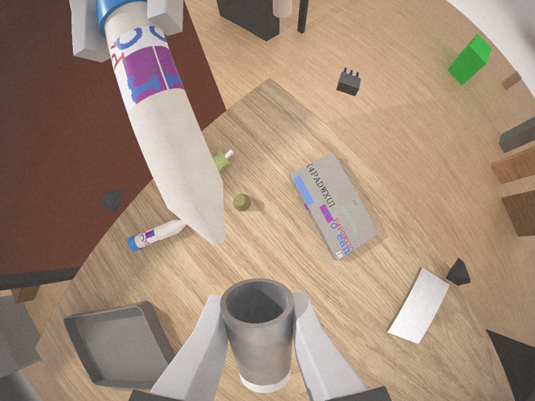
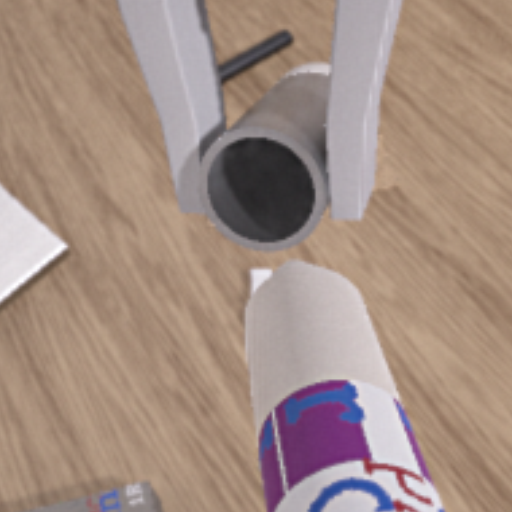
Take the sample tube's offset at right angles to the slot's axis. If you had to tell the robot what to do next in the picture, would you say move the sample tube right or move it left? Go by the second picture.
I'd say move it left.
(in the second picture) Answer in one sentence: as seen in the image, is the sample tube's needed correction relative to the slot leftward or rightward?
Its needed correction is leftward.
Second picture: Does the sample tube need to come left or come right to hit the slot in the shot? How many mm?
Left, 12.7 mm
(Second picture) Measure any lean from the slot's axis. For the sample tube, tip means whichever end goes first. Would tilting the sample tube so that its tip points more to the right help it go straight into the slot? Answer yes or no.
yes
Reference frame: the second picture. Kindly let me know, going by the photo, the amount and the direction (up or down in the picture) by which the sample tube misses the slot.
Down, 7.4 mm
